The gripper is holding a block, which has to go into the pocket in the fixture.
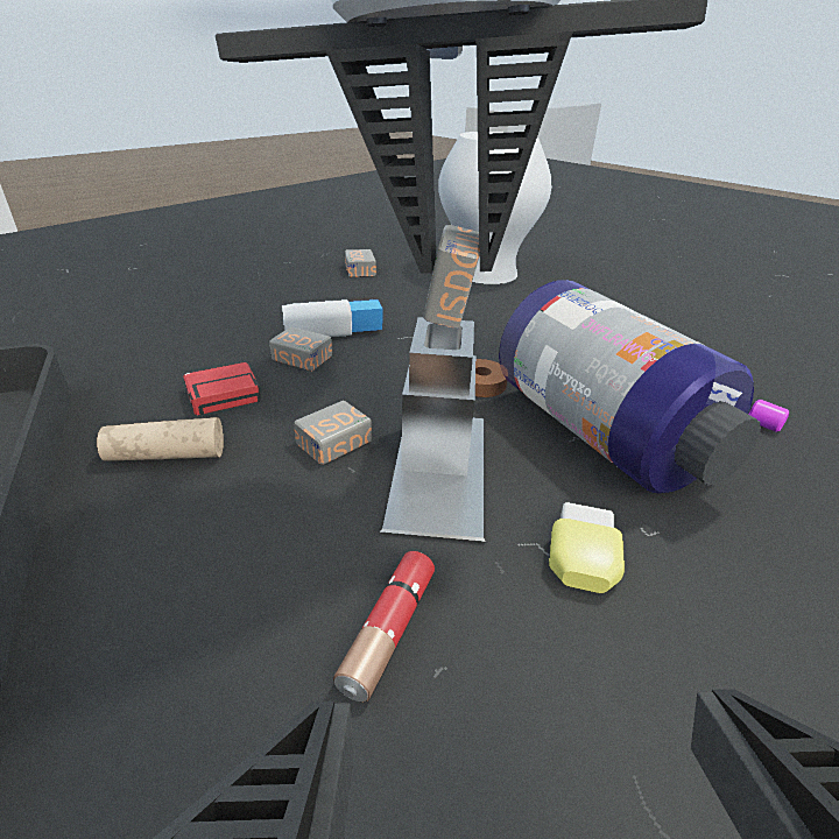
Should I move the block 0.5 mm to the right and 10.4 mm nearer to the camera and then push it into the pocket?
Not yet. That move goes the wrong way. Swing the block's tail end 9° to the left and 6° further from the camera, pivoting on its leading end. Shift the block 0.5 mm to the right and 10.4 mm further from the camera. Then slide it straight in.
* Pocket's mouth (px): (443, 336)
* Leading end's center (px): (443, 311)
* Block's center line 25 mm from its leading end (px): (461, 239)
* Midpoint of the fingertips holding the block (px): (457, 266)
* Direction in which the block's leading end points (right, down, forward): [-0.20, 0.75, 0.63]
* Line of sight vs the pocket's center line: 64°
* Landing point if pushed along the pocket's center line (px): (441, 349)
